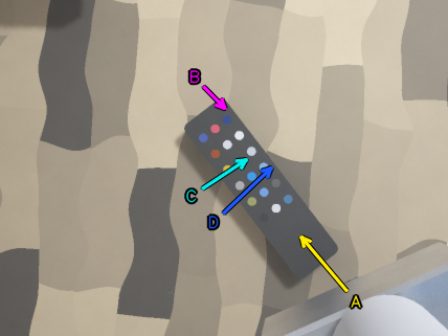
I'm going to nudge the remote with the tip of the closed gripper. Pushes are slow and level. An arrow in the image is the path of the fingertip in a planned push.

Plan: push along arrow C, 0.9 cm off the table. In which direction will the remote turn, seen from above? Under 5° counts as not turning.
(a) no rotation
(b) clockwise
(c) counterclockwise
b

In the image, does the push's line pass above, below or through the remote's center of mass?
Above it

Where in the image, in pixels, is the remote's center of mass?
(261, 188)

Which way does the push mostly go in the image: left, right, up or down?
right

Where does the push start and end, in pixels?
From (202, 188) to (246, 160)
